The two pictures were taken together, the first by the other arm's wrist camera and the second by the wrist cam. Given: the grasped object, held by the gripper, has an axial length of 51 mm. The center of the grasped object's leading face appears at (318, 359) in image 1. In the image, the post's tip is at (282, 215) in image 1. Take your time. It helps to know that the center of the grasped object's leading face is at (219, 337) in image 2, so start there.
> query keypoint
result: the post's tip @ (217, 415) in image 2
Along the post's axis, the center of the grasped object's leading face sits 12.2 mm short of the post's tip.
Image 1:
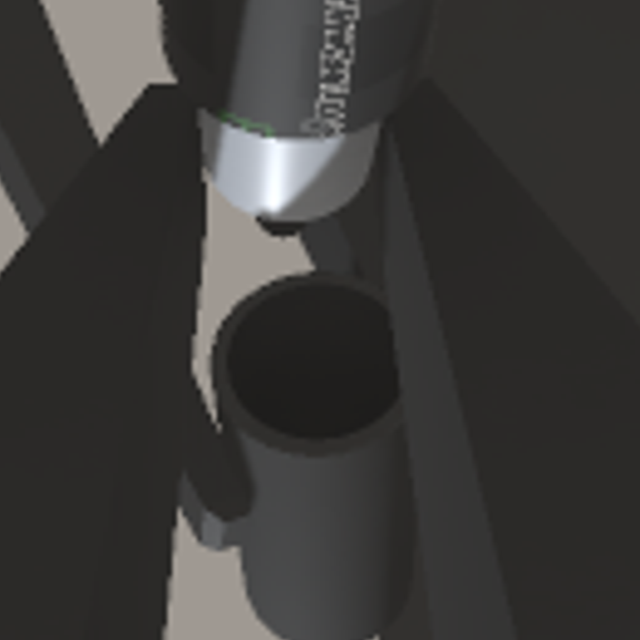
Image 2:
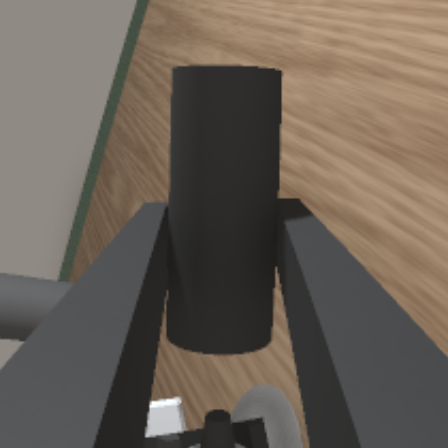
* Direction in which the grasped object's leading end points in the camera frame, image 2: [-0.02, 1.00, 0.10]
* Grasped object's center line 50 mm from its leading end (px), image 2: (226, 77)
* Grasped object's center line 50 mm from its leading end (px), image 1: (328, 569)
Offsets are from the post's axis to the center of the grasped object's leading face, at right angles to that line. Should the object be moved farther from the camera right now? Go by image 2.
No
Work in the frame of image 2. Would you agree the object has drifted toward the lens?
No
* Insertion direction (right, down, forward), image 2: [0.02, 0.98, 0.21]
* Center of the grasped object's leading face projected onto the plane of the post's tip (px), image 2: (218, 391)
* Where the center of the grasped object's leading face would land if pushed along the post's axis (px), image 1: (326, 298)
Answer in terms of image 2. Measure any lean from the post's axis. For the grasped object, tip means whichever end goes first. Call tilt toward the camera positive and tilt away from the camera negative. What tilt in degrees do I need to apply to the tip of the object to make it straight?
-7°
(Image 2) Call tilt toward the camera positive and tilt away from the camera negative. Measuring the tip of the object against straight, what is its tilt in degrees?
+7°
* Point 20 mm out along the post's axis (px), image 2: (217, 320)
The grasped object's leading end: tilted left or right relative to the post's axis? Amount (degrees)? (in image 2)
Left, 2°
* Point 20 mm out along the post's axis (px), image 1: (274, 317)
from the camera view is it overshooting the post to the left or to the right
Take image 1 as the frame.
to the right
